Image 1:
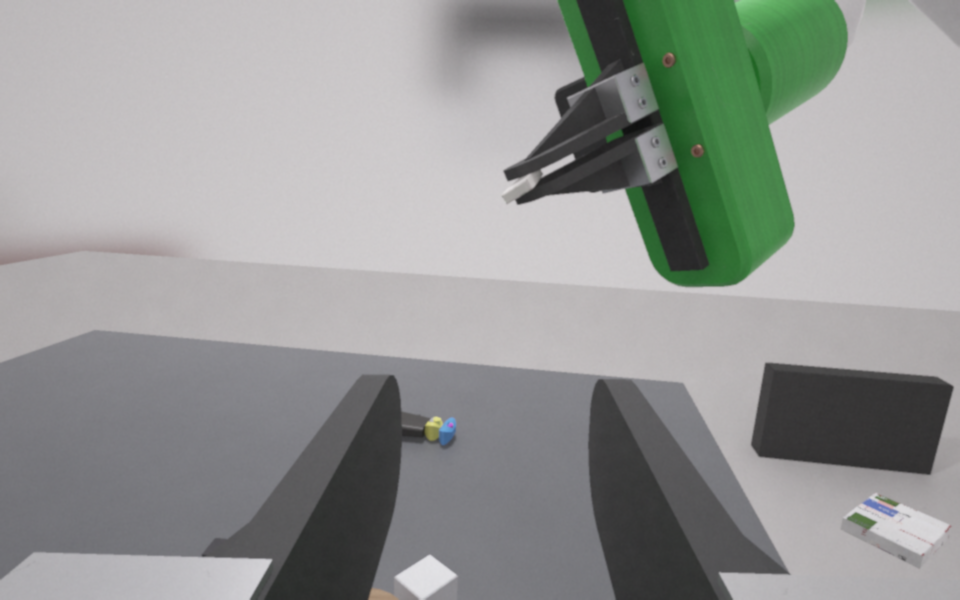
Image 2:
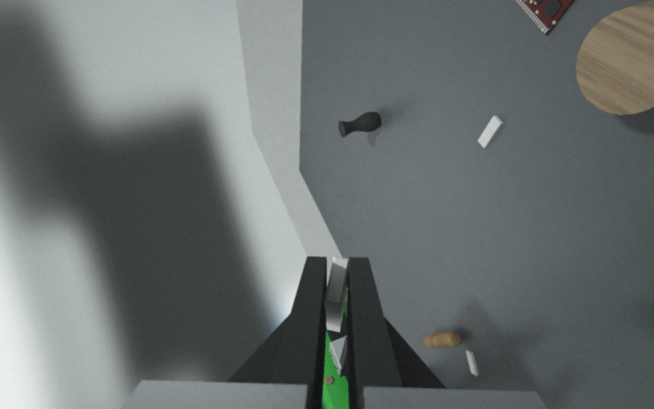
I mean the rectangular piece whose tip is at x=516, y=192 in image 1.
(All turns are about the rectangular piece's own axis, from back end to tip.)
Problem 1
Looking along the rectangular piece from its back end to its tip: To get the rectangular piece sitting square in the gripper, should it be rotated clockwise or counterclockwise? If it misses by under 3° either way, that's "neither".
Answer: counterclockwise
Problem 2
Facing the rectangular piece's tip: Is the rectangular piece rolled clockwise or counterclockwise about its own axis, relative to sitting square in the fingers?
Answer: counterclockwise
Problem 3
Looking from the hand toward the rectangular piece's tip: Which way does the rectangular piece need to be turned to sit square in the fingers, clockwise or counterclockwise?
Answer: counterclockwise
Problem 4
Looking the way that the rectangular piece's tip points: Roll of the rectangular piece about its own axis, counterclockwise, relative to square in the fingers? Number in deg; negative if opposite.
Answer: -10.2
